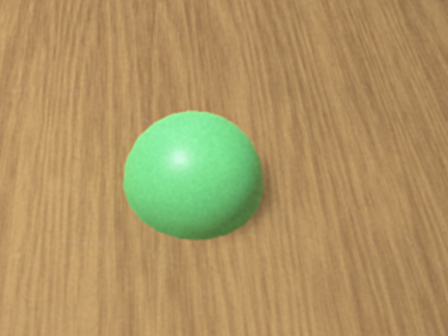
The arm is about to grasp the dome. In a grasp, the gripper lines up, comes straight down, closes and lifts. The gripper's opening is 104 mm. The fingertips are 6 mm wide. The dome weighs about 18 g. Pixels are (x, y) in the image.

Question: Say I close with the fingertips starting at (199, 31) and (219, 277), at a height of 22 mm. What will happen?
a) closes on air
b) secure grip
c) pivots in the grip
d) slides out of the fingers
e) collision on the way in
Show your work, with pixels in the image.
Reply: Way in: clear.
The fingers overlap it by 3 mm from their tips.
They meet a corner or a slope.
That's too steep for friction to hold.
Answer: d
